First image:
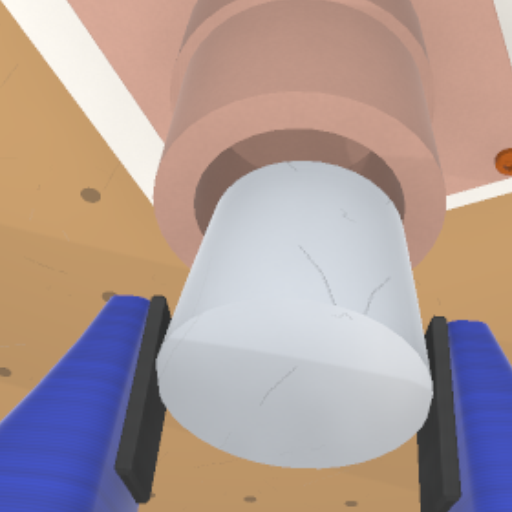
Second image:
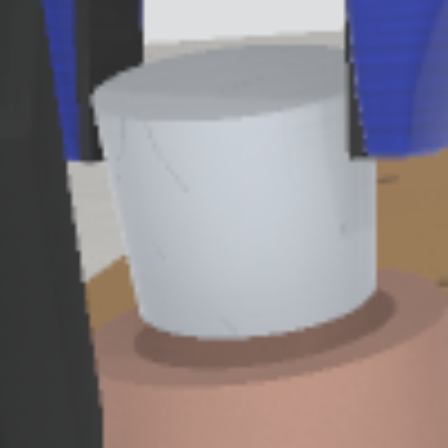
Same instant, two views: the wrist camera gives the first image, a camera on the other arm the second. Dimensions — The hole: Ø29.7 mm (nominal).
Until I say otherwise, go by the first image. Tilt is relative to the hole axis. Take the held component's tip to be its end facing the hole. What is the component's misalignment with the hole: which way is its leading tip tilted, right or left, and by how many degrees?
Right, 3 degrees
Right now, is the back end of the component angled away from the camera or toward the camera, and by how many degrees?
Toward the camera, 2 degrees
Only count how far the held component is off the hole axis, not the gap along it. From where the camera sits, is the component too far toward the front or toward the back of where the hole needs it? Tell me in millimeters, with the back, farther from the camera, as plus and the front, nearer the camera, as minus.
+2.0 mm
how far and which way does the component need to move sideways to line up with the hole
1.2 mm left
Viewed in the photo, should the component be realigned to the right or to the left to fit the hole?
Left
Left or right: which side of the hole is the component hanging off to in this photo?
right
